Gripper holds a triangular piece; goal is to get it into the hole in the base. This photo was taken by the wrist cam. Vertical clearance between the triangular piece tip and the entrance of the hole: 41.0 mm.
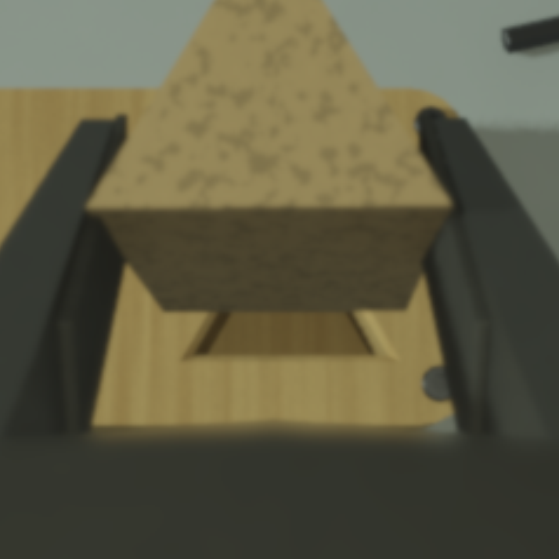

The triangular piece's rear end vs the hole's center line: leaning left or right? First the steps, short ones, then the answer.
Bottom at [284, 243]
50 mm back along its center line: [269, 120]
If it were straight, that would be at [289, 121]
The difference has a component of 19.2 px left
At about 13.15 px/mm, that's 19.2 / 13.15 = 1.5 mm
Its rear end leans asin(1.5 / 50) = 2° that way, so its bottom points right
So: Left
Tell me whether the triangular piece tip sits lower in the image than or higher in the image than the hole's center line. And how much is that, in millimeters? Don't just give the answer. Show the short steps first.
Bottom at [284, 243], hole at [289, 298]
Gap along the axis ≈ 41.0 mm
Pushed straight in, it lands at [282, 297]
Its miss has a component of 0.2 px up in the image
Scale that way ≈ 7.22 px/mm
Offset = 0.2 / 7.22 = 0.0 mm
So: 0.0 mm
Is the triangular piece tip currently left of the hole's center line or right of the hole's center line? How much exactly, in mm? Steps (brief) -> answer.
Bottom at [284, 243], hole at [289, 298]
Gap along the axis ≈ 41.0 mm
Pushed straight in, it lands at [282, 297]
Its miss has a component of 7.6 px left
Scale that way ≈ 7.25 px/mm
Offset = 7.6 / 7.25 = 1.0 mm
So: Left, 1.0 mm
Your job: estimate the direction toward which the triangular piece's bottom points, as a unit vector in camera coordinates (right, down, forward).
[0.04, 0.27, 0.96]
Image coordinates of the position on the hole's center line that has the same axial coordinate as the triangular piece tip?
[293, 243]
